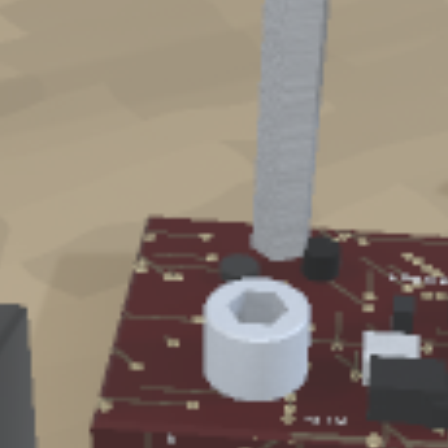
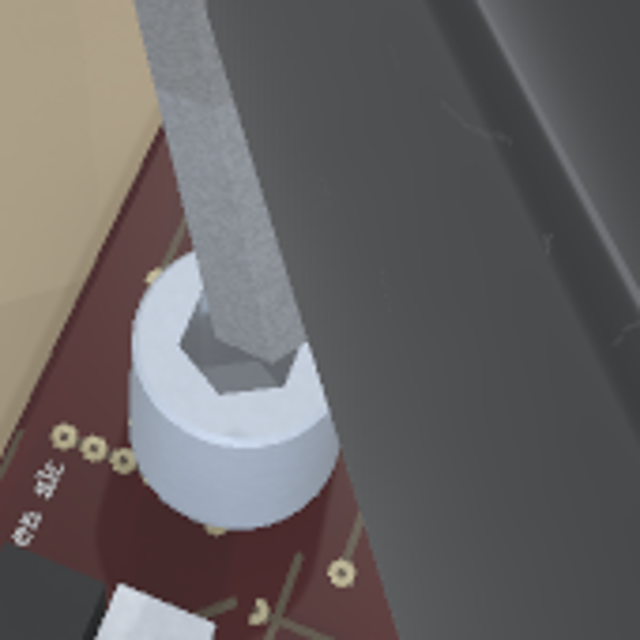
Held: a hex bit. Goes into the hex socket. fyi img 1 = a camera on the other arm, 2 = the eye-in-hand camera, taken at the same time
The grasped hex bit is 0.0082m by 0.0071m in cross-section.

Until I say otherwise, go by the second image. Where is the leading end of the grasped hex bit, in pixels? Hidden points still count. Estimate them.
[272, 308]
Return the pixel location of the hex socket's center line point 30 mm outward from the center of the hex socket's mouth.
[266, 63]
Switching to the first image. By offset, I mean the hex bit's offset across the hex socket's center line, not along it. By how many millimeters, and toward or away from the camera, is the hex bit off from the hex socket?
2 mm away from the camera.
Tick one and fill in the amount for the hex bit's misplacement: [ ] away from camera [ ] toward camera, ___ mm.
Away from camera, 2 mm
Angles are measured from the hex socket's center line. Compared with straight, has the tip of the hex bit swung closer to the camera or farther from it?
farther
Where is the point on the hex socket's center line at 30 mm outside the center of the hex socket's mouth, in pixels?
[263, 120]
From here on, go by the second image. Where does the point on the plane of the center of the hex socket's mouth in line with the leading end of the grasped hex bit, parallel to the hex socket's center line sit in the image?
[264, 386]
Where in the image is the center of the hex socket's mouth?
[242, 337]
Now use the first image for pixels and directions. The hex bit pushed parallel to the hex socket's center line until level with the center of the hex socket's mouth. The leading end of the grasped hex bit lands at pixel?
[278, 297]
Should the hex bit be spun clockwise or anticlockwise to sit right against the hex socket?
clockwise
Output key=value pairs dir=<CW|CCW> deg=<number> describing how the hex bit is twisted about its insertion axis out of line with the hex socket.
dir=CCW deg=21.4
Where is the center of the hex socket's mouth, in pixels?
[257, 307]
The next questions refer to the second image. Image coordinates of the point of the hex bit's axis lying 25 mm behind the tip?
[217, 57]
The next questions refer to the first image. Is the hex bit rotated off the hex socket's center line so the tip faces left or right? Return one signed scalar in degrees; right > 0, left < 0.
-1.1
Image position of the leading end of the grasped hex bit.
[280, 243]
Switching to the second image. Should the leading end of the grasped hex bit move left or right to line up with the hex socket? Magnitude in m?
left, 0.002 m
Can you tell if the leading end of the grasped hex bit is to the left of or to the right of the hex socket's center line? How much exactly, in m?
right, 0.002 m
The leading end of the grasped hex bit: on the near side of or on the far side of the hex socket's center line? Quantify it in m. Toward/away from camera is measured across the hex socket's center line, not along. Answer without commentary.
near side, 0.003 m
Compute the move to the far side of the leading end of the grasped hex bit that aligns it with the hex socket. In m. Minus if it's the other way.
0.003
